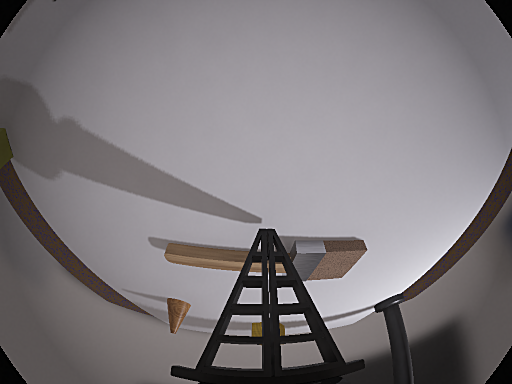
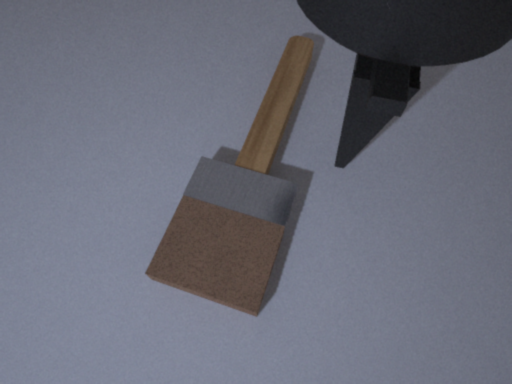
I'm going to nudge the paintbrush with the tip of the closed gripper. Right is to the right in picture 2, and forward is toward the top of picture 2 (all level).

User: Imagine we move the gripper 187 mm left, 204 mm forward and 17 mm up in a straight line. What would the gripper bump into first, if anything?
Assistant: The paintbrush
